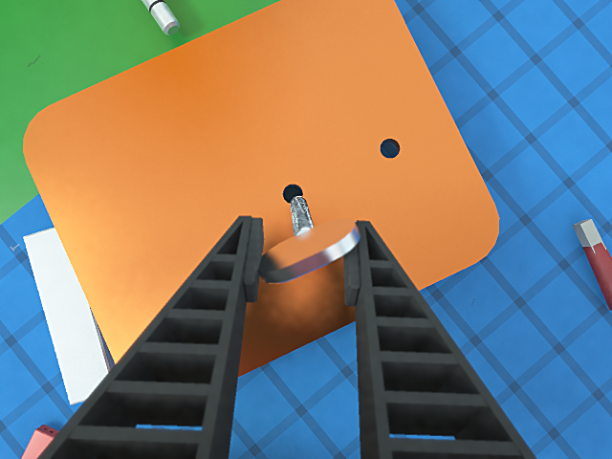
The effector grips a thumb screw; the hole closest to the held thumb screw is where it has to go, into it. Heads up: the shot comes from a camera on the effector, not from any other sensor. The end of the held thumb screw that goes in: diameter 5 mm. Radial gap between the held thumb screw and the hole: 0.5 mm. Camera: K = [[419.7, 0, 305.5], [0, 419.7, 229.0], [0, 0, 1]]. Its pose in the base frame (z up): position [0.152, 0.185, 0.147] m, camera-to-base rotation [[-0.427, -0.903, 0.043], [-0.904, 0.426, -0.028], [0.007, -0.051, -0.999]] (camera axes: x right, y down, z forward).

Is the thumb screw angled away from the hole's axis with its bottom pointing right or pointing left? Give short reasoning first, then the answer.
Bottom at x=298, y=203
30 mm back along its center line: x=305, y=235
If it were straight, that would be at x=297, y=188
The difference has a component of 7.8 px right
At about 4.5 px/mm, that's 7.8 / 4.5 = 1.7 mm
Its top leans asin(1.7 / 30) = 3° that way, so its bottom points left
Final answer: Left
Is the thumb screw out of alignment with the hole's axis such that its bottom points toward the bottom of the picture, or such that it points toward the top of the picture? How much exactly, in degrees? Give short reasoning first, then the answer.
Bottom at x=298, y=203
30 mm back along its center line: x=305, y=235
If it were straight, that would be at x=297, y=188
The difference has a component of 46.1 px toward the bottom of the picture
At about 4.49 px/mm, that's 46.1 / 4.49 = 10.3 mm
Its top leans asin(10.3 / 30) = 20° that way, so its bottom points toward the top of the picture
Final answer: Up, 20°
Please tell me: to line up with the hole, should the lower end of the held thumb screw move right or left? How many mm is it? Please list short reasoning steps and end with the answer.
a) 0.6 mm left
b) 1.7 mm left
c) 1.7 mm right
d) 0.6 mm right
Bottom at x=298, y=203, hole at x=292, y=193
Gap along the axis ≈ 2.3 mm
Pushed straight in, it lands at x=298, y=204
Its miss has a component of 5.8 px right
Scale that way ≈ 3.36 px/mm
Offset = 5.8 / 3.36 = 1.7 mm
Final answer: b
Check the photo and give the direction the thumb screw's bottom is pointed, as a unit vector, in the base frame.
[0.33, -0.09, -0.94]
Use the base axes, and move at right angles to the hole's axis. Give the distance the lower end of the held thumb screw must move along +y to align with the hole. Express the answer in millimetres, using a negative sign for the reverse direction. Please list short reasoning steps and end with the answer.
Move right ≈ -1.7 mm, along [-0.43, -0.90, 0.00]
Move toward the bottom of the picture ≈ -3.3 mm, along [-0.90, 0.43, 0.00]
y: -1.7 × -0.9 + -3.3 × 0.43 = 0.1 mm
Final answer: 0.1
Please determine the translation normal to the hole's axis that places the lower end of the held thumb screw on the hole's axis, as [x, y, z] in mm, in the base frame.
[3.7, 0.2, 0.0]
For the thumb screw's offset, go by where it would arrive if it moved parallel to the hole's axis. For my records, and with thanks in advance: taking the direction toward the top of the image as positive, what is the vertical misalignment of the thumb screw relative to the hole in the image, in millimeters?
-3.3 mm
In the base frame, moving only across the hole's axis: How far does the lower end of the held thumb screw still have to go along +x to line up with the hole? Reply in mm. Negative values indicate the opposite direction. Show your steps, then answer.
Move right ≈ -1.7 mm, along [-0.43, -0.90, 0.00]
Move toward the bottom of the picture ≈ -3.3 mm, along [-0.90, 0.43, 0.00]
x: -1.7 × -0.43 + -3.3 × -0.9 = 3.7 mm
Final answer: 3.7
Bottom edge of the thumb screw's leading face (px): x=298, y=212
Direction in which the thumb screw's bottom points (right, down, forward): [-0.06, -0.29, 0.95]
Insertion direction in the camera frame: [-0.01, 0.05, 1.00]
